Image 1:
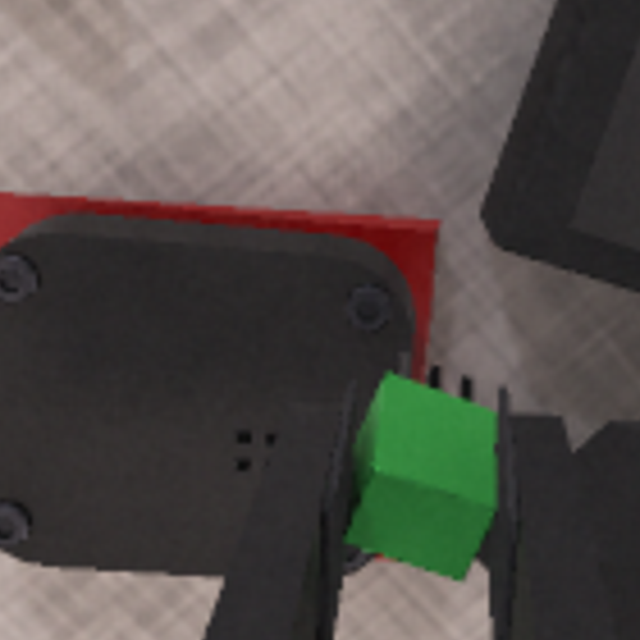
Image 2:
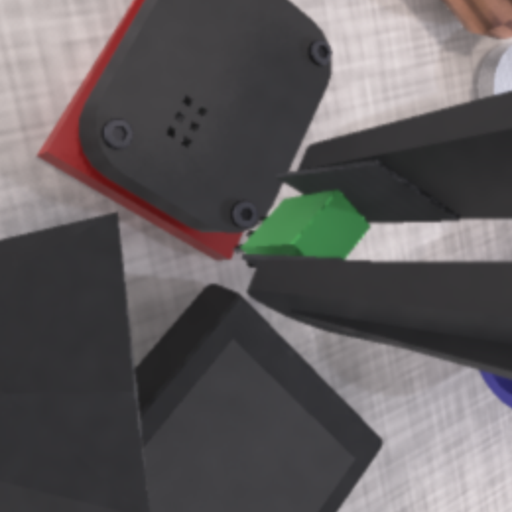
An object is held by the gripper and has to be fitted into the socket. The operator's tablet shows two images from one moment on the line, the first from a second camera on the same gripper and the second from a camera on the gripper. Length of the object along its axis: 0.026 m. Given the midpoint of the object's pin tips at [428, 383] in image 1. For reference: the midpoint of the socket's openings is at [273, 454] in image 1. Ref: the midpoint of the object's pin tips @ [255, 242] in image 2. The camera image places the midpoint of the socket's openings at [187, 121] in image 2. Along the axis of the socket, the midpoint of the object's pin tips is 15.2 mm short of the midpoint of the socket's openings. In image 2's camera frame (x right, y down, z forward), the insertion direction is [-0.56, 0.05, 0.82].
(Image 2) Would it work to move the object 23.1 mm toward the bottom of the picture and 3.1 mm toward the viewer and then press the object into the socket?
No. That move goes the wrong way. Swing the object's rear end 4° toward the bottom of the picture and 5° away from the viewer, pivoting on its tip. Roll it 17° anticlockwise, as seen from its rear end. Shift the object 23.1 mm toward the top of the picture and 3.1 mm toward the viewer. Then slide it straight in.

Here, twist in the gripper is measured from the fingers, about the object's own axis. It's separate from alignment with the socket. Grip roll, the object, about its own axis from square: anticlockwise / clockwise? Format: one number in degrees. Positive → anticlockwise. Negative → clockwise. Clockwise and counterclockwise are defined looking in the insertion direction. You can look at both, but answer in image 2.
-19
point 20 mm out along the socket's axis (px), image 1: [247, 535]
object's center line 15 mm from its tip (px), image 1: [423, 458]
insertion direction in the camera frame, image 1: [-0.07, -0.21, 0.97]
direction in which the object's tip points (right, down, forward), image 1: [-0.05, -0.33, 0.94]
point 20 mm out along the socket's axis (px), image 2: [240, 107]
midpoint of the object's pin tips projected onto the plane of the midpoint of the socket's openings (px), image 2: [214, 240]
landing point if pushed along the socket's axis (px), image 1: [431, 336]
